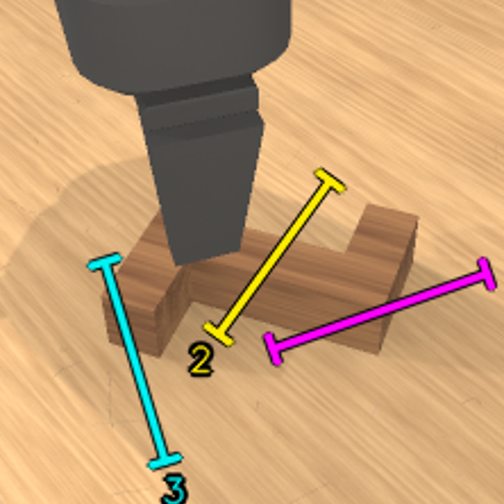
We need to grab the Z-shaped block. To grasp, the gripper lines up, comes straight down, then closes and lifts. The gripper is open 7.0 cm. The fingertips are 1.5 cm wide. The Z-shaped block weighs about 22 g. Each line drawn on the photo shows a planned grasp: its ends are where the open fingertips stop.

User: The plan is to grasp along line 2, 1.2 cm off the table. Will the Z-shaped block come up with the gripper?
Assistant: Yes.
